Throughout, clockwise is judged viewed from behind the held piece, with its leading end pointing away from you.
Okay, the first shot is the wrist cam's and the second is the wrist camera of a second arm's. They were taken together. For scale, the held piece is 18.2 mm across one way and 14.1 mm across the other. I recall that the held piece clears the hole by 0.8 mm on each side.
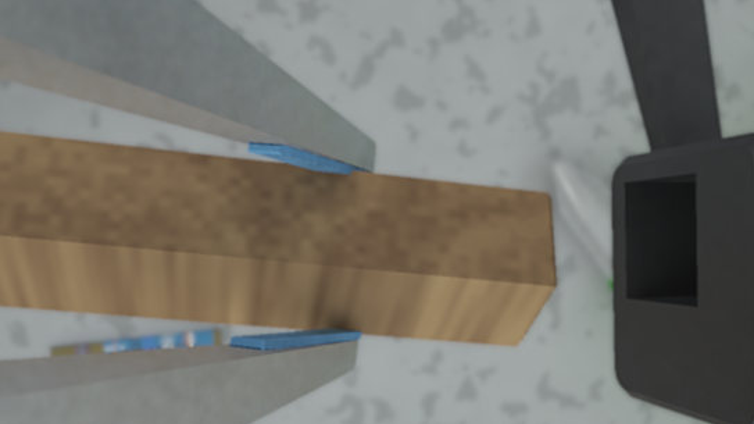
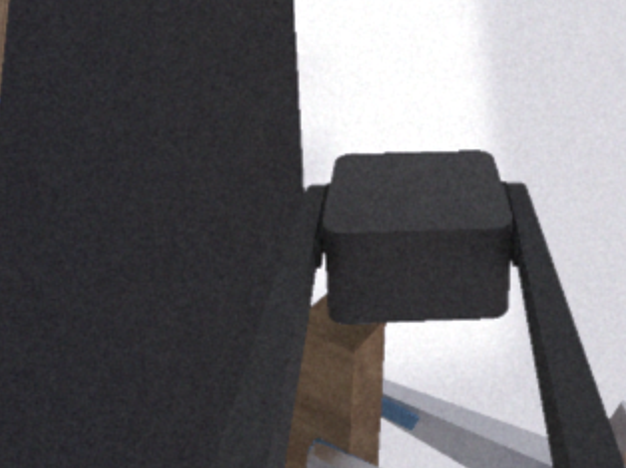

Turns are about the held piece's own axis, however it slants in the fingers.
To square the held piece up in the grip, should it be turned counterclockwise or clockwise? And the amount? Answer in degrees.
clockwise, 30°
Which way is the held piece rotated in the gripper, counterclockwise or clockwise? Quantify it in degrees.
counterclockwise, 30°
